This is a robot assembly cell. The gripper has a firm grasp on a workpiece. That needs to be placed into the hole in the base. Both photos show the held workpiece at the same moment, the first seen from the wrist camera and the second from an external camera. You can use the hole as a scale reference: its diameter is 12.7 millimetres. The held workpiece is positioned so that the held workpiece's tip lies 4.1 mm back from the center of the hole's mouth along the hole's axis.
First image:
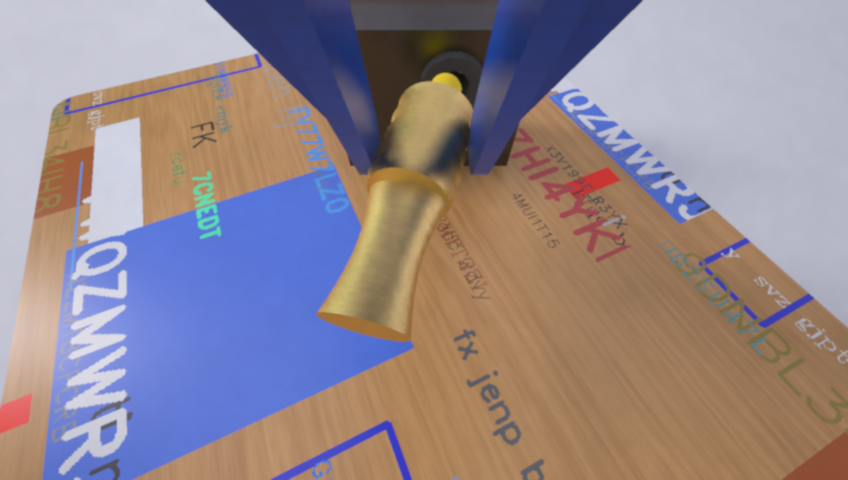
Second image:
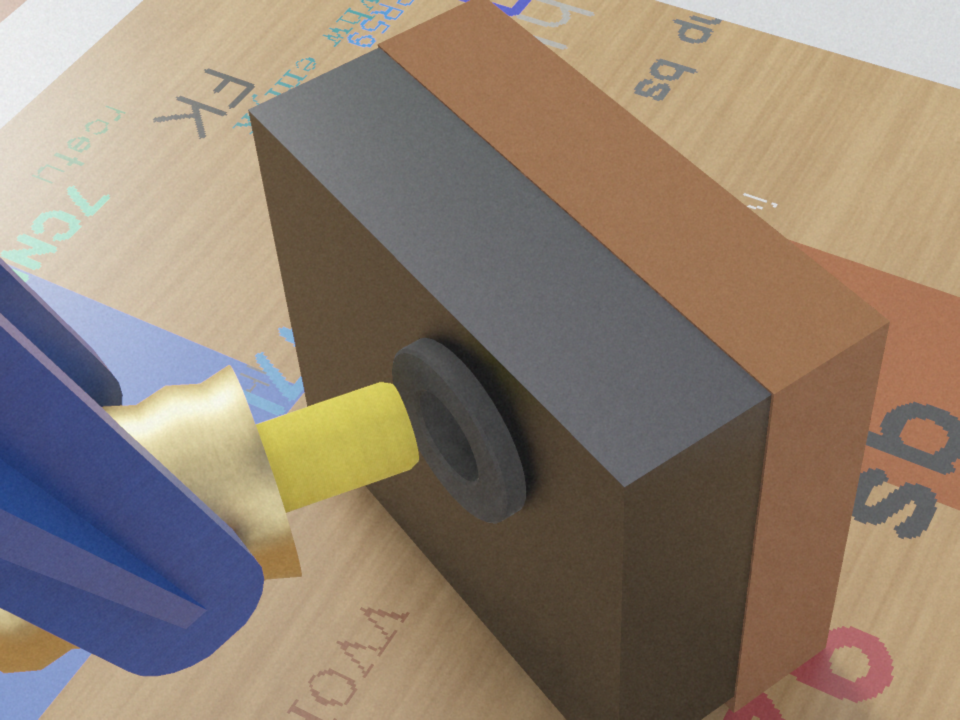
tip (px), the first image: (446, 85)
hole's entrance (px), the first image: (452, 88)
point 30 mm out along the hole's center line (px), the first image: (456, 143)
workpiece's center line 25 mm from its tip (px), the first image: (430, 132)
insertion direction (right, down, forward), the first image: [0.00, -0.85, 0.52]
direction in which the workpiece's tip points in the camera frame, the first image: [0.24, -0.83, 0.49]
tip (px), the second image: (404, 422)
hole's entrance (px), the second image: (445, 438)
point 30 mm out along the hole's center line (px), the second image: (234, 562)
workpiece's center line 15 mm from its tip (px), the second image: (286, 463)
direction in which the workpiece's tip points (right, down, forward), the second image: [0.93, -0.31, 0.20]
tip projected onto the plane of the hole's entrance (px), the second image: (432, 406)
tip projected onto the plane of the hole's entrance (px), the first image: (446, 79)
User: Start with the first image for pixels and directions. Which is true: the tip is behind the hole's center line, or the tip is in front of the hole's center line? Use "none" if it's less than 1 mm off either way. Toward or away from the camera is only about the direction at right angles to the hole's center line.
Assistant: in front
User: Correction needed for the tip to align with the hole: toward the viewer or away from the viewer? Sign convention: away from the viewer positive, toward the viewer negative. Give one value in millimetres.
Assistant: 4
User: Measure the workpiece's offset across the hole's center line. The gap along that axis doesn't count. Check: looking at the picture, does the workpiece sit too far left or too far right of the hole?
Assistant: Too far left
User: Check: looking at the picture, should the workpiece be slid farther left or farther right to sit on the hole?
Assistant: Farther right
